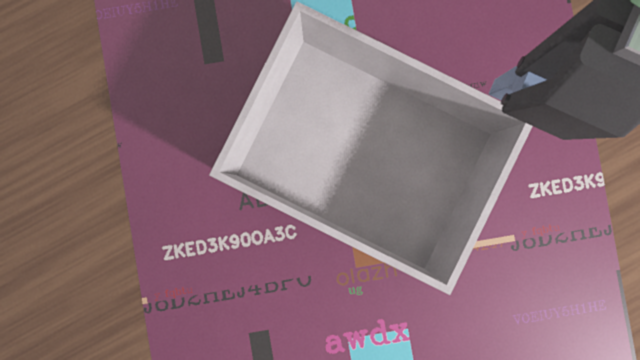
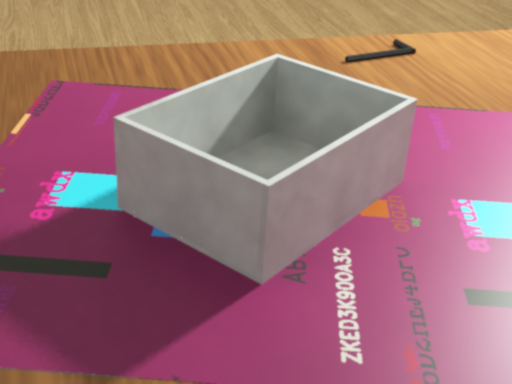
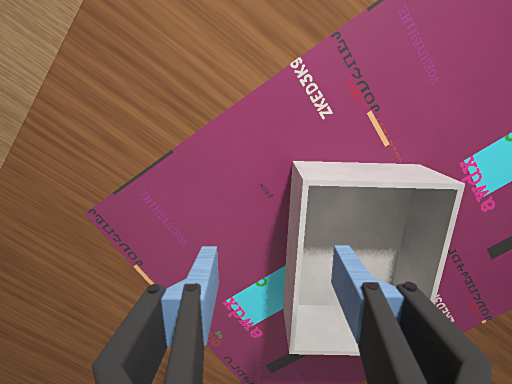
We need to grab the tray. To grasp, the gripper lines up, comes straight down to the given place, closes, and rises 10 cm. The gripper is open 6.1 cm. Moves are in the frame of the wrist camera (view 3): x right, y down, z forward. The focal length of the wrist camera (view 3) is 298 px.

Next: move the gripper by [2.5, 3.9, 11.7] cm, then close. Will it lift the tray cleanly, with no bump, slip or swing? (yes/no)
yes

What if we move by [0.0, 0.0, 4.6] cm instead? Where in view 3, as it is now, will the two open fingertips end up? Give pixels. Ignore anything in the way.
[226, 249] and [315, 248]

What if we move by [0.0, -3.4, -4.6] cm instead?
[202, 206] and [363, 204]

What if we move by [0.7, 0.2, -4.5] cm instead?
[220, 299] and [380, 298]

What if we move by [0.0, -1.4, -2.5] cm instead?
[210, 248] and [346, 247]
